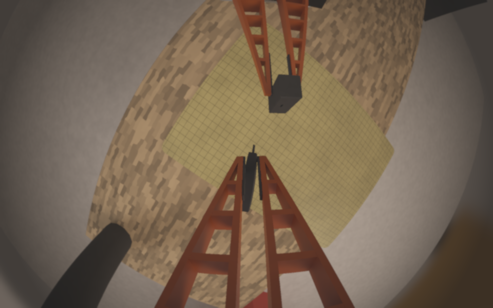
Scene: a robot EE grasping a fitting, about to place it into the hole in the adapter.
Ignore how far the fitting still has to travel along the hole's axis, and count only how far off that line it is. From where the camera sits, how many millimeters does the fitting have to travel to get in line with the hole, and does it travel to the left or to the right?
19.8 mm, to the right
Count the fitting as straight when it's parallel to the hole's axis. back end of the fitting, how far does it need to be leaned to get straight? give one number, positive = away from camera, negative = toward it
+6°
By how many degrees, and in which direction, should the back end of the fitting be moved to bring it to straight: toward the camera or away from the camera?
6°, away from the camera
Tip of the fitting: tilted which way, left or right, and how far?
9° to the right
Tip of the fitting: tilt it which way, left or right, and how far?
9° to the left
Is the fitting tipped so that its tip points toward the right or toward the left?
Its tip points toward the right.
